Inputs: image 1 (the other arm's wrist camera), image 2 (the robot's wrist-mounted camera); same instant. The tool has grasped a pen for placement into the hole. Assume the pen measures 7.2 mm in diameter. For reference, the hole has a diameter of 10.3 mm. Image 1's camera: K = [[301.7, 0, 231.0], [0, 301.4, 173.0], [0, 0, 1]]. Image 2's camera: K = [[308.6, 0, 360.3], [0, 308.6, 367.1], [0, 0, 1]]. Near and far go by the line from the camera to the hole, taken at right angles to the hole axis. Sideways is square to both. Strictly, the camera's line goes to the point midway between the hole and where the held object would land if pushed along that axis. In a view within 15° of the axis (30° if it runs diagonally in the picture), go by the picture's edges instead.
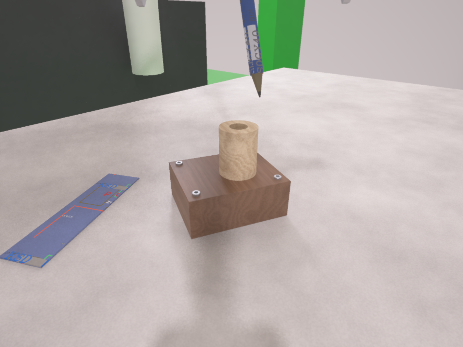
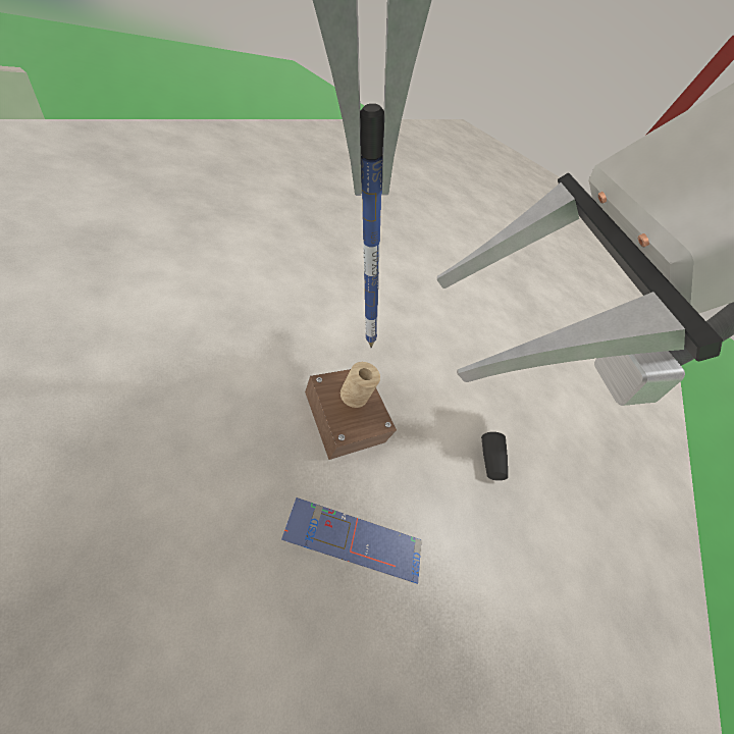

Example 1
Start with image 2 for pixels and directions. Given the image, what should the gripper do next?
Tilt the pen's upper end 14 deg to the right and 17 deg away from the viewer, pivoting on its lower end. Shift the pen 5.4 mm to the right and 9.6 mm toward the viewer. Then guide it straight in.
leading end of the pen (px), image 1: [259, 97]
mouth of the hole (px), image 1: [238, 126]
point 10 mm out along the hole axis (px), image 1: [238, 108]
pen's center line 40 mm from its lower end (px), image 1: [249, 17]
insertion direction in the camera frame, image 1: [-0.01, 0.88, 0.47]
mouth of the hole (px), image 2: [365, 374]
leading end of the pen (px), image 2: [371, 347]
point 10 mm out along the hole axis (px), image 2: [370, 365]
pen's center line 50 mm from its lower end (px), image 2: [371, 297]
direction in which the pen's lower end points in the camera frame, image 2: [0.03, 0.47, 0.88]
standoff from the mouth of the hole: 15.7 mm
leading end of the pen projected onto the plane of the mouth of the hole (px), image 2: [363, 361]
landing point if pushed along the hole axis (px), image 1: [258, 125]
